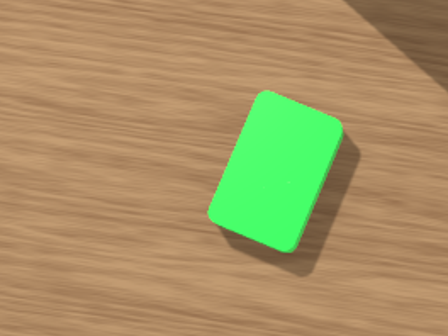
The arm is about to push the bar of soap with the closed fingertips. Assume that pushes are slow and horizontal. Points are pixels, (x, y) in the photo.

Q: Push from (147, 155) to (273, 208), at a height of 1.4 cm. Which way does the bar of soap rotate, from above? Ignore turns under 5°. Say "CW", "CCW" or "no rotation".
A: CCW
